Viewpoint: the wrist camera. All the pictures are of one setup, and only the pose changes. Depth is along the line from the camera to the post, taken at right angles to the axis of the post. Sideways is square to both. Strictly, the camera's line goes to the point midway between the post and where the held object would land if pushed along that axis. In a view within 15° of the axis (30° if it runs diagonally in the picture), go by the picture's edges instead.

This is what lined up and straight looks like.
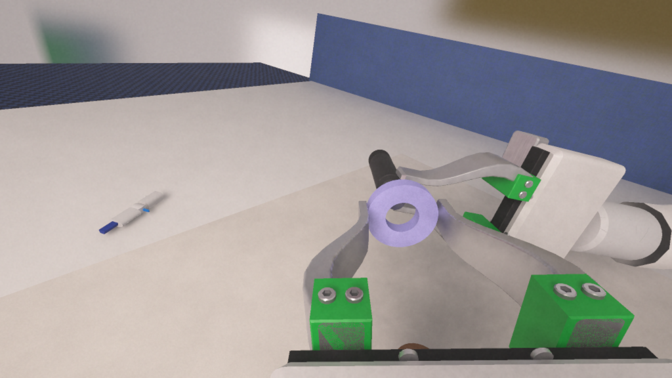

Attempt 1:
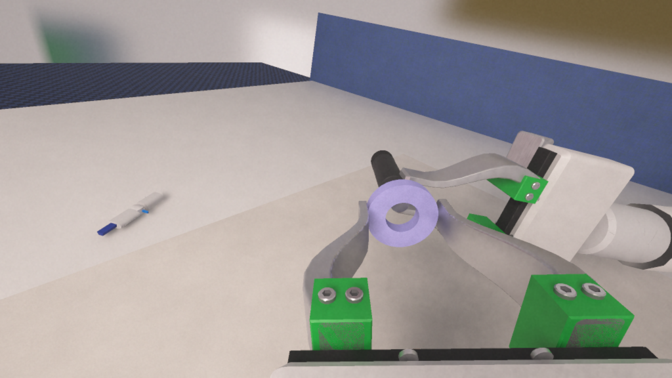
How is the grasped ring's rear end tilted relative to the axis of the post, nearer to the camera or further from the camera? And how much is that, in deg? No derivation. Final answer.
0 degrees

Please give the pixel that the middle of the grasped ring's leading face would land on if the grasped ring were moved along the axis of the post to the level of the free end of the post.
[397, 204]

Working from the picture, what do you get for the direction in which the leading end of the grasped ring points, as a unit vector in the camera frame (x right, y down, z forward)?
[0.01, -0.41, 0.91]

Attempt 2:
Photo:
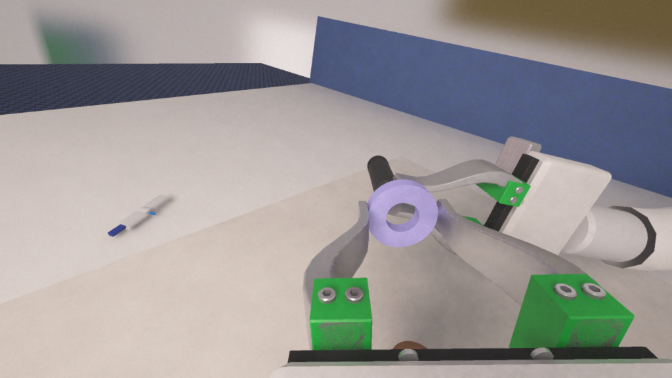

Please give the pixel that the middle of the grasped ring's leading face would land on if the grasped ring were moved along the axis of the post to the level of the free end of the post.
[393, 196]

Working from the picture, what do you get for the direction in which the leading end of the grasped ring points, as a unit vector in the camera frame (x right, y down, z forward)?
[-0.03, -0.40, 0.91]

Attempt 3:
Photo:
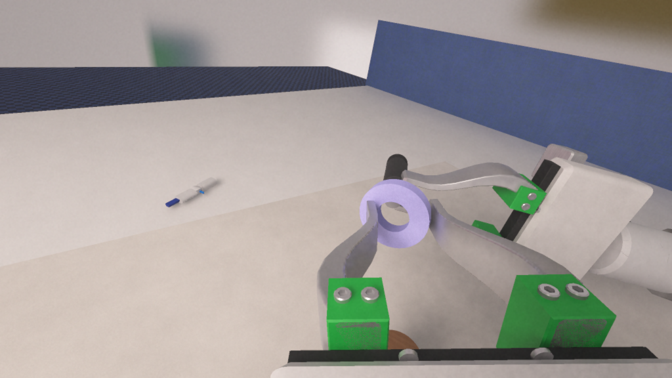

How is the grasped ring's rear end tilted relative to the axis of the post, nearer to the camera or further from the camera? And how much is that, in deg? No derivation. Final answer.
1 degree nearer

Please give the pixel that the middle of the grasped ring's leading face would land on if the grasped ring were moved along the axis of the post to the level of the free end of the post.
[397, 191]

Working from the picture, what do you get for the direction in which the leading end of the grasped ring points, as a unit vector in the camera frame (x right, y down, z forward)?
[0.44, -0.35, 0.83]

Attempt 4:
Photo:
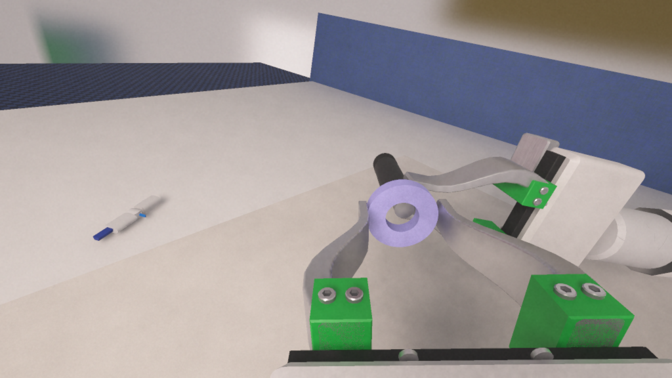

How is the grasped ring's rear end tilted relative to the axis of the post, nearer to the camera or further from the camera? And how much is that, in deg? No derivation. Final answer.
0 degrees

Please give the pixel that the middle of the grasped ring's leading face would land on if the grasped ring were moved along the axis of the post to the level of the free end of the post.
[399, 209]

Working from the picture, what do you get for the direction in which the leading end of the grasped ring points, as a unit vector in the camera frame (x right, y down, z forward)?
[0.01, -0.41, 0.91]

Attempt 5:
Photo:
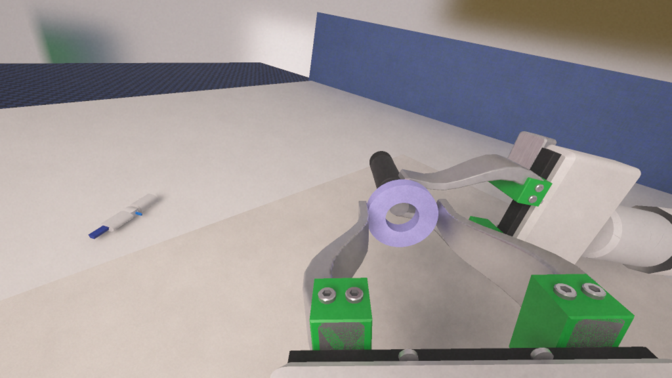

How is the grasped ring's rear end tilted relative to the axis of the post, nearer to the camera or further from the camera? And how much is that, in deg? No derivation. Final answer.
0 degrees

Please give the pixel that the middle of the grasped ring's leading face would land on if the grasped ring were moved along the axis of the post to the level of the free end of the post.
[399, 209]

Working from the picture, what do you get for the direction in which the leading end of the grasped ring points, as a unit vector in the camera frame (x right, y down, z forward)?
[0.01, -0.41, 0.91]

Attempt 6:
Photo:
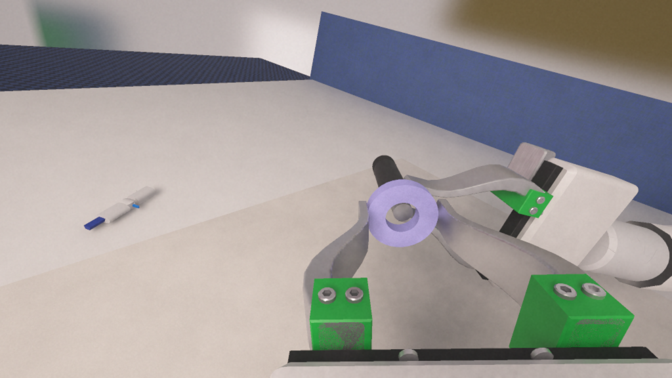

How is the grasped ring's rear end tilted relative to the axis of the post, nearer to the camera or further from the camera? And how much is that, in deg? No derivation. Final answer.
0 degrees

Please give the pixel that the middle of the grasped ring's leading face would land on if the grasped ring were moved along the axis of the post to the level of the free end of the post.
[399, 210]

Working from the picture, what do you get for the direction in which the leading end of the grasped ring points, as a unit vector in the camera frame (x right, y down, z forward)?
[0.01, -0.41, 0.91]

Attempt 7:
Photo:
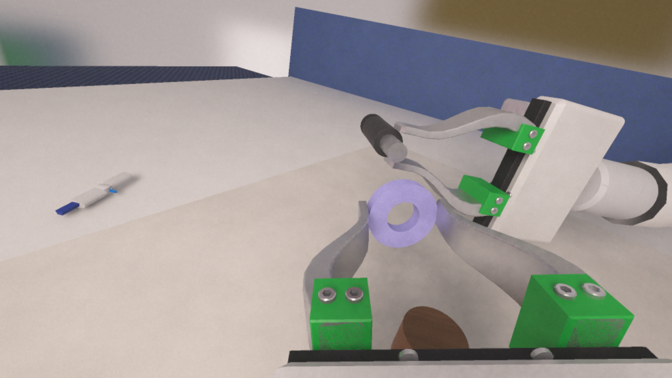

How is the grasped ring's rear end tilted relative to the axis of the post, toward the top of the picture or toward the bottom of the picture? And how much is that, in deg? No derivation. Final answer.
1 degree up

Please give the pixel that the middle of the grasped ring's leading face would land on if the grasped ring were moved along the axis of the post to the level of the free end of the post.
[394, 204]

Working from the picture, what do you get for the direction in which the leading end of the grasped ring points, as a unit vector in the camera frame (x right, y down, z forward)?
[-0.14, -0.38, 0.92]
